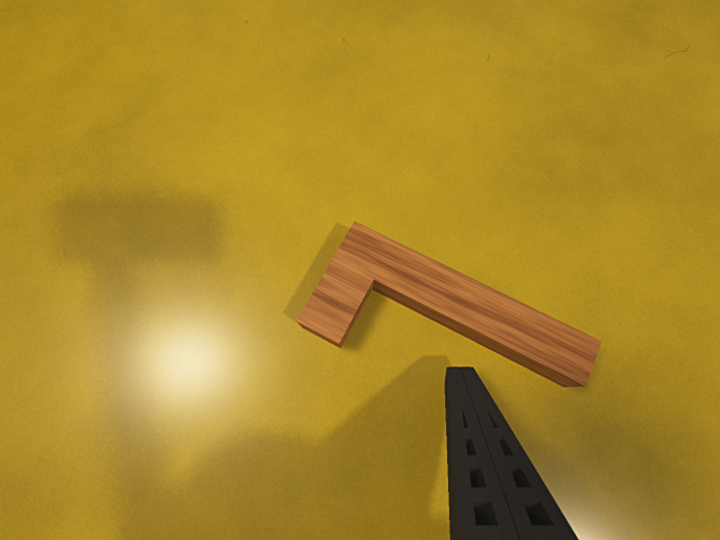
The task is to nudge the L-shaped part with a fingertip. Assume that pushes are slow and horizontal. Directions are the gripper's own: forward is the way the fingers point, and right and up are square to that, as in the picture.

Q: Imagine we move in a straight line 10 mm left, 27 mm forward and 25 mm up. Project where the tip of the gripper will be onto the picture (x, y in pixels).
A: [421, 266]

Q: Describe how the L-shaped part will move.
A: It slides, and turns counterclockwise by about 20° (seen from above).
